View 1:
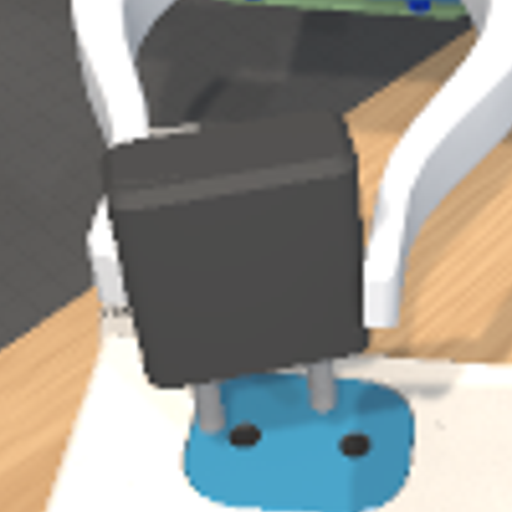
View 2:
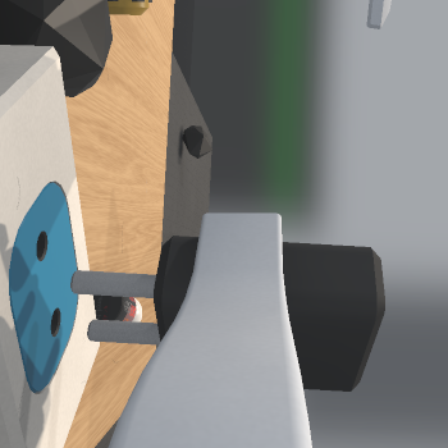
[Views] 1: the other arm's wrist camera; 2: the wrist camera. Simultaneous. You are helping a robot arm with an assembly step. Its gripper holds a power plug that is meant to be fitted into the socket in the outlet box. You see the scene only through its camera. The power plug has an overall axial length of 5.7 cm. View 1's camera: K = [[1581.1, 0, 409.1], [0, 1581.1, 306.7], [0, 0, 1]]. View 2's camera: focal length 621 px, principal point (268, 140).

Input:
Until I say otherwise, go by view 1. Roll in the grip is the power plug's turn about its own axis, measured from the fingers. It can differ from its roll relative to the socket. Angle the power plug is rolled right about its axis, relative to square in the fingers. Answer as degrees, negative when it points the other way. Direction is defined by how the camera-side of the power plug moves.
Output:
19
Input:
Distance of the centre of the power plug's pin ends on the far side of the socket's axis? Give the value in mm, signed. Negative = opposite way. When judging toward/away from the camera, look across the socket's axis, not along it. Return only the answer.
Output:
1
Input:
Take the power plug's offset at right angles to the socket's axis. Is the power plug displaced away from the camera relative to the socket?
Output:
Yes
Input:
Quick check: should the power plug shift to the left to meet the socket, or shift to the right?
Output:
It should shift to the right.
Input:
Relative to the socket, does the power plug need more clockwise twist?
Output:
Yes.
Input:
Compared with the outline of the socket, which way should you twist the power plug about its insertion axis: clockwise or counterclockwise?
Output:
Twist it clockwise.
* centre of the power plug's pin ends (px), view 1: (267, 414)
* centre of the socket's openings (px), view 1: (300, 440)
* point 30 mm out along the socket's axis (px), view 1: (290, 316)
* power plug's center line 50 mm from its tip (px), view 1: (232, 188)
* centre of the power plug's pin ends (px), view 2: (81, 307)
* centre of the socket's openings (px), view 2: (49, 285)
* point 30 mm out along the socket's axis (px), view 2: (202, 290)
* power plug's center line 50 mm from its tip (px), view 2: (332, 321)
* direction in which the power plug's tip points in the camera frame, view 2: [-1.00, -0.06, -0.01]
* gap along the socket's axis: 6 mm
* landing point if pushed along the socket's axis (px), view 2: (52, 306)
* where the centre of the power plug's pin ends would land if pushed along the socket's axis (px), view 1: (270, 437)
